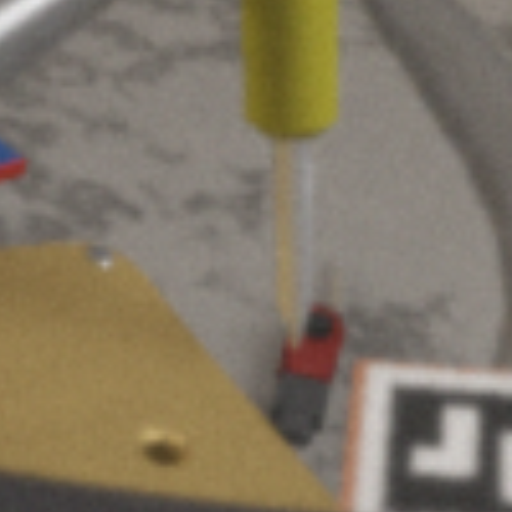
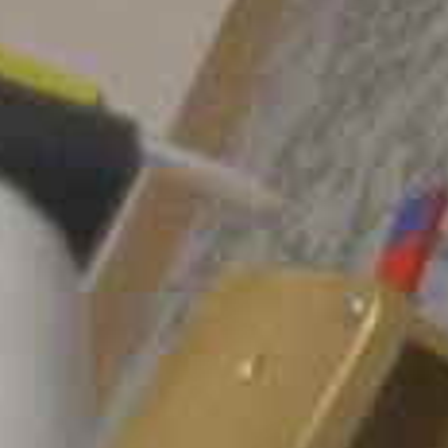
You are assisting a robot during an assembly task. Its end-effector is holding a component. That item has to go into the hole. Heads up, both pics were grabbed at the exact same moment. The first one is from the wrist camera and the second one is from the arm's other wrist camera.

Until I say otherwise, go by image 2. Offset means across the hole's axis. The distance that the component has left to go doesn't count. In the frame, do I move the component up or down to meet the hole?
down

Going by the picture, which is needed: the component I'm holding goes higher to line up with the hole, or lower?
lower

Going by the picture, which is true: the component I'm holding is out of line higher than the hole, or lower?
higher

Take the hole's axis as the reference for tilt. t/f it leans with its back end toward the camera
false

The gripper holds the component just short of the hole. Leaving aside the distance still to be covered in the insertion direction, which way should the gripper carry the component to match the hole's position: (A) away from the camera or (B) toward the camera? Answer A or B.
B

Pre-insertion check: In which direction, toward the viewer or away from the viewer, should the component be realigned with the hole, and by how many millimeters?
Toward the viewer, 13.0 mm

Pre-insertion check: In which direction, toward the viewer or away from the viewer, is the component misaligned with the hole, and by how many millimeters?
Away from the viewer, 13.0 mm

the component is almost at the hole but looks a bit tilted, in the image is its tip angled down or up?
its tip is angled up.

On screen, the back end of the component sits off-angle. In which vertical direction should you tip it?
Up
